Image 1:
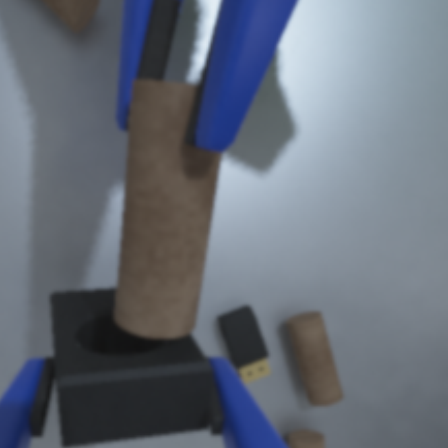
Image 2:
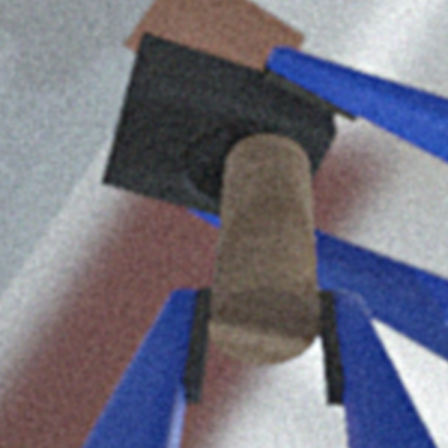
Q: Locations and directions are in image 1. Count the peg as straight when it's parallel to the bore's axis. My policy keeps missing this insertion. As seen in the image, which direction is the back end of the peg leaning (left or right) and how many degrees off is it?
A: Right, 5.1 degrees
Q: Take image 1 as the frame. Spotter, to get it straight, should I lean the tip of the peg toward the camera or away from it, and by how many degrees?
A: Away from the camera, 2.5°
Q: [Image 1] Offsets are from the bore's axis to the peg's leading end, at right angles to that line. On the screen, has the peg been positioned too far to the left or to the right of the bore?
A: It has been positioned too far to the right.
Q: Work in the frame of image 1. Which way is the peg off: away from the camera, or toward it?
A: toward
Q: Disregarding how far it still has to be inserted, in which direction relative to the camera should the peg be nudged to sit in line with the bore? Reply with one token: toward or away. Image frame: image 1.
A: away
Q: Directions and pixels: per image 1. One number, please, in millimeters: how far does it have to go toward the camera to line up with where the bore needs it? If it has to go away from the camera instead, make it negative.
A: -5 mm
